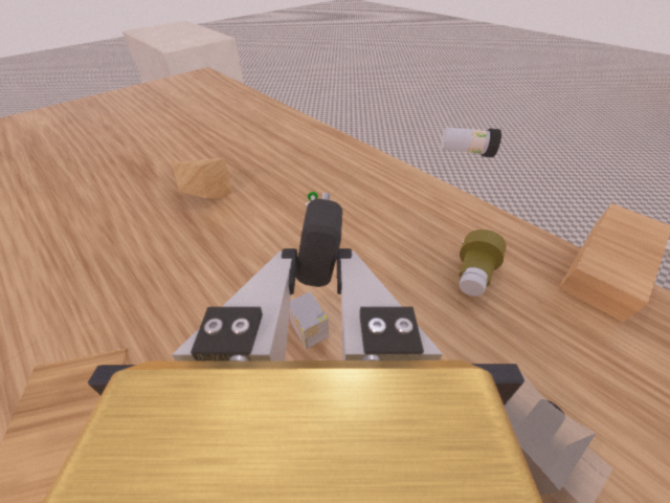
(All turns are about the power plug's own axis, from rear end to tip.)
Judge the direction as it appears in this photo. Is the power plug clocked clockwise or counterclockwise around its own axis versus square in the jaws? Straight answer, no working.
clockwise

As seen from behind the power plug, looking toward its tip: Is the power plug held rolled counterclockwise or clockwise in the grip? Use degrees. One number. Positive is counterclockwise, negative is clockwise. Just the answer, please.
-10

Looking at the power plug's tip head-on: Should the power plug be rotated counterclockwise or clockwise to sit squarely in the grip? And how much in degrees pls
clockwise, 10°

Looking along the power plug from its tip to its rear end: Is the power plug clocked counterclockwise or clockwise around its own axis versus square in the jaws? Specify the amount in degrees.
counterclockwise, 10°
